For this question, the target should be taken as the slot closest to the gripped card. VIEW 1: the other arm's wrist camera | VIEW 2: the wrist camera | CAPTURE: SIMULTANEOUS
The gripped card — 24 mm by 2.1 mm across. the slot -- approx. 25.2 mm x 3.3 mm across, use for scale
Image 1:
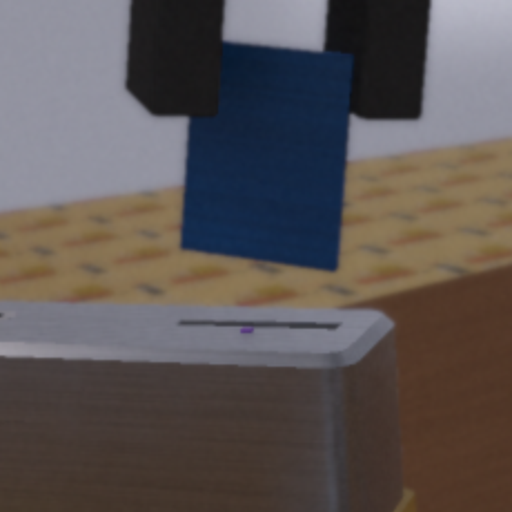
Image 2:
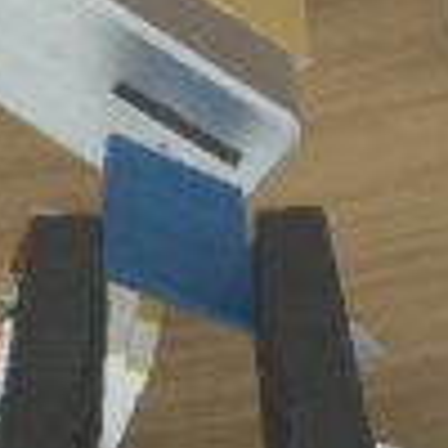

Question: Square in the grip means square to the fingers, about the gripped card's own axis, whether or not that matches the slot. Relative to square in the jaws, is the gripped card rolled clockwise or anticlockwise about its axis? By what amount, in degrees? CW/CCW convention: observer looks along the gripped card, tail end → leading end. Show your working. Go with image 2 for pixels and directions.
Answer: Across its leading end, its midline runs from (108, 134) to (239, 191)
Square in the fingers, that would run from (100, 165) to (250, 161)
So it's rolled about 31° clockwise
=> 31° clockwise

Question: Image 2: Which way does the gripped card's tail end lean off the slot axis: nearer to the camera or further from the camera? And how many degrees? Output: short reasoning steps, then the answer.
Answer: Leading end at (175, 164)
30 mm back along its center line: (178, 293)
If it were straight, that would be at (154, 273)
The difference has a component of 16.3 px further from the camera
At about 5.77 px/mm, that's 16.3 / 5.77 = 2.8 mm
Its tail end leans asin(2.8 / 30) = 5° that way, so its leading end points nearer to the camera
=> 5° further

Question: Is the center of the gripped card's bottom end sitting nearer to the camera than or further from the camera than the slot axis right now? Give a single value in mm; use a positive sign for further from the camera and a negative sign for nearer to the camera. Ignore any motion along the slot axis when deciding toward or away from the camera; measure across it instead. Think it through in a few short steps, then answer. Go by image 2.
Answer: Image 2: leading end at (175, 164), slot at (178, 125)
Image 1: leading end at (258, 259), slot at (257, 323)
Let g be the gap along the axis, d the offset away from image 2's camera, and s the offset to the right in image 2
s ≈ 0.6 mm
In image 2 it looks 6.2 mm out along the axis: 0.48 g + 0.88 d = 6.2
In image 1 it looks 9.3 mm out along the axis: 0.97 g - 0.24 d + 0.02 s = 9.3
Solving: g = 10.0 mm, d = 1.6 mm
=> 1.6

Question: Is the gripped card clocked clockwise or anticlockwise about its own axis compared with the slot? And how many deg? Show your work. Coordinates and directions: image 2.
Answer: Across its leading end, its midline runs from (108, 134) to (239, 191)
Matched to the slot, that would run from (111, 131) to (236, 194)
So it's rolled about 4° anticlockwise
=> 4° anticlockwise

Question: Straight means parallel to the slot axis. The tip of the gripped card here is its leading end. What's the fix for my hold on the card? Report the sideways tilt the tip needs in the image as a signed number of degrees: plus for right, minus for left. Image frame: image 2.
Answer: 7°
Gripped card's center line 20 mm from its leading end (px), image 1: (267, 127)
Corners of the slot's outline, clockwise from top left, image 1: (175, 324), (183, 319), (341, 323), (334, 329)
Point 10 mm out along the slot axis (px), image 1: (253, 257)
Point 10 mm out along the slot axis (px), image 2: (173, 155)
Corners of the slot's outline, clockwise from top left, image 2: (120, 79), (245, 156), (234, 170), (110, 93)
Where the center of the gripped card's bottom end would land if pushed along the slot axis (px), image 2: (180, 134)
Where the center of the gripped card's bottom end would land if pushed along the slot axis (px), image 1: (262, 326)
